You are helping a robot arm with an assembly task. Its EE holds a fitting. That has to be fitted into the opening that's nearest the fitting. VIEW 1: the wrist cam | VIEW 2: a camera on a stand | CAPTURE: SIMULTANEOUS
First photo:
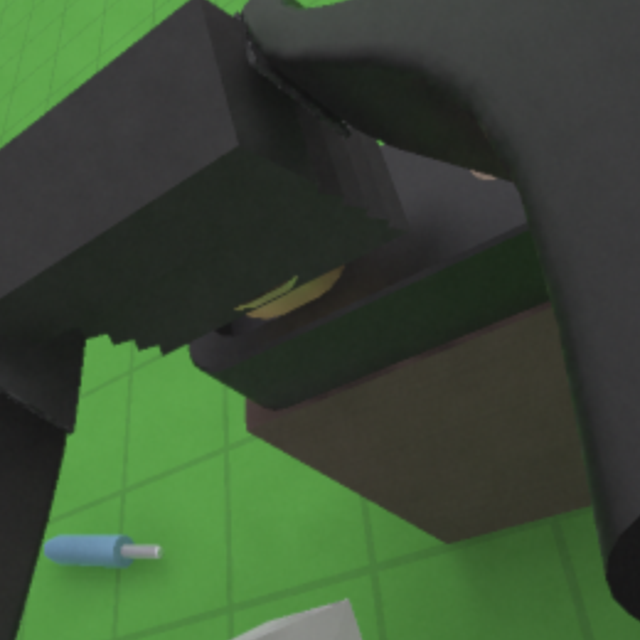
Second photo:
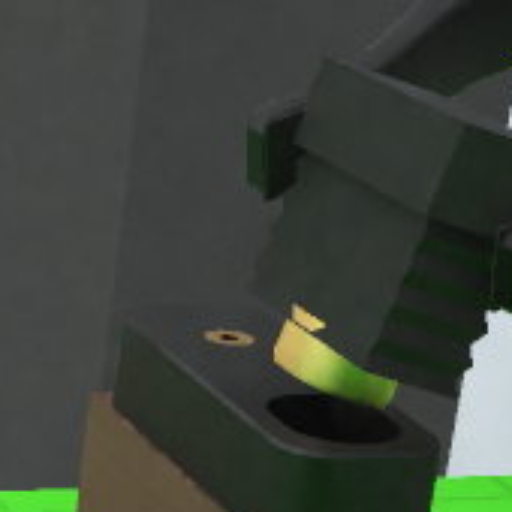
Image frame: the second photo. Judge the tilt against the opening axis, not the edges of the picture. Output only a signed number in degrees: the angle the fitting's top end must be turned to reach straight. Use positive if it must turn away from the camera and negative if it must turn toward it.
-8

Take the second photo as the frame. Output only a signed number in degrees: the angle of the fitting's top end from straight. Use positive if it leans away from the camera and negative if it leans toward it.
8

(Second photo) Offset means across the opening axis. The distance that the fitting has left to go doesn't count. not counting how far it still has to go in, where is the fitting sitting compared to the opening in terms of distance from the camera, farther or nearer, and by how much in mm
farther, 10.2 mm

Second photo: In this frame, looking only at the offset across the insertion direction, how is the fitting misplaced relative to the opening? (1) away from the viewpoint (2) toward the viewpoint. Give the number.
1

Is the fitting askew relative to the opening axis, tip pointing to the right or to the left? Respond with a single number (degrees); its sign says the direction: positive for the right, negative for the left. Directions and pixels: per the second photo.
-15

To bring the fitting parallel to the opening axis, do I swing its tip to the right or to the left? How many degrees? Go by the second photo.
right, 15 deg

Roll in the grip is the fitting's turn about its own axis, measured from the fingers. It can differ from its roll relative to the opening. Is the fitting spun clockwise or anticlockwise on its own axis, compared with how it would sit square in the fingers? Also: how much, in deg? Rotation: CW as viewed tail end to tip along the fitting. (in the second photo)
clockwise, 19 deg
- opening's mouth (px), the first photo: (259, 277)
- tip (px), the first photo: (288, 258)
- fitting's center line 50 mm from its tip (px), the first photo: (92, 182)
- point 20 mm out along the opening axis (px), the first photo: (190, 228)
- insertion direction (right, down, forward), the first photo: [0.71, 0.52, 0.48]
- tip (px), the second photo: (328, 382)
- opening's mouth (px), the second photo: (333, 418)
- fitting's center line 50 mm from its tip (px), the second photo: (437, 133)
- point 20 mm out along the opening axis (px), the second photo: (349, 316)
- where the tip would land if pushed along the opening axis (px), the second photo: (325, 401)
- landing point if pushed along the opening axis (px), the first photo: (301, 267)

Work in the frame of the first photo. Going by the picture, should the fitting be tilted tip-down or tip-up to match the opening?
tip-down

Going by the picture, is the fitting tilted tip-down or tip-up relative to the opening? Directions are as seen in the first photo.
tip-up
